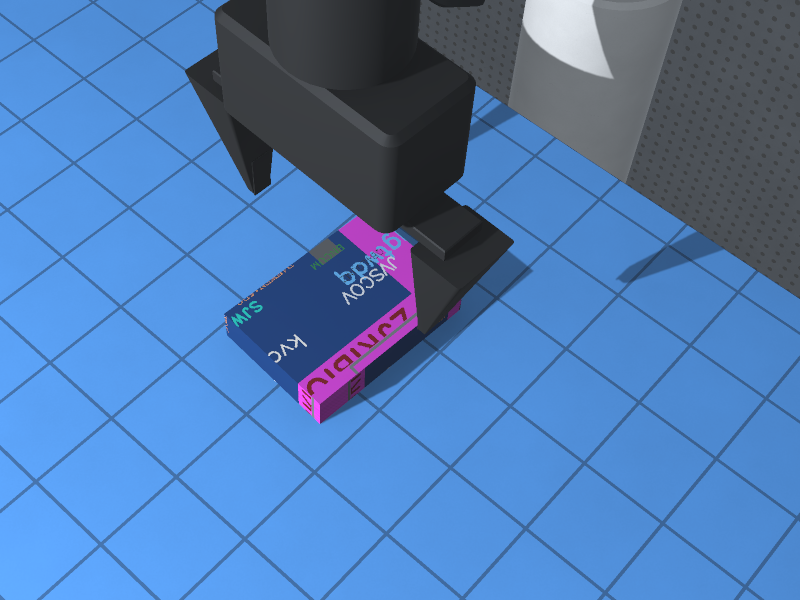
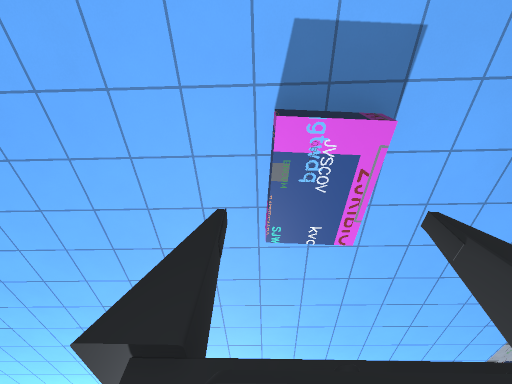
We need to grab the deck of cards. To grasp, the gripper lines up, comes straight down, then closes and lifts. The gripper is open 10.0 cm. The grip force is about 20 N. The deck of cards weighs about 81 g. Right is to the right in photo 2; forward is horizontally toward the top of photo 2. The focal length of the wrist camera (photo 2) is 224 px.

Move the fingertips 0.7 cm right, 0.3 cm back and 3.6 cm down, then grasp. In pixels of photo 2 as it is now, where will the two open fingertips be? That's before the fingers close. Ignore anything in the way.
[244, 186] and [398, 188]

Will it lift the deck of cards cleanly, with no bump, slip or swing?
Yes.
